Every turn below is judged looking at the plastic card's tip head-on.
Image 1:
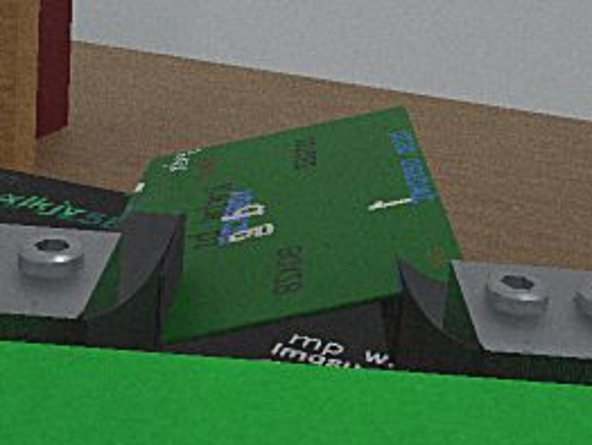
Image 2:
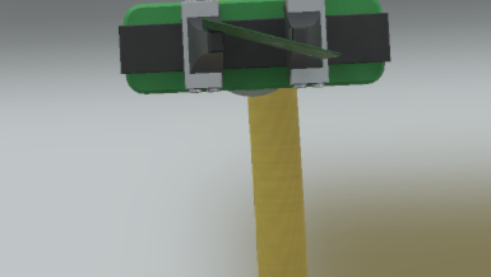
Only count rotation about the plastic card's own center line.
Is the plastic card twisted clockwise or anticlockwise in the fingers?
clockwise
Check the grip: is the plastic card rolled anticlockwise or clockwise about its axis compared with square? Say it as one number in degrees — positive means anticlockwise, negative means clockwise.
-17
